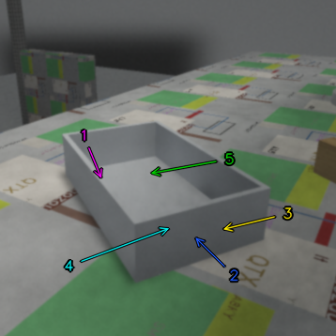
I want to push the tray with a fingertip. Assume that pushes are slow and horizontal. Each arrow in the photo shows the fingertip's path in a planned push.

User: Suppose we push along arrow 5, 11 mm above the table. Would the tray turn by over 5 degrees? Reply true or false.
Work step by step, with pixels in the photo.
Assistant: The push goes from (216, 161) to (152, 173).
In the photo, it goes mostly left.
The center of mass is at (149, 186).
The push's line passes above the center of mass.
Pushing left, above the center of mass, turns it counterclockwise.
Answer: true
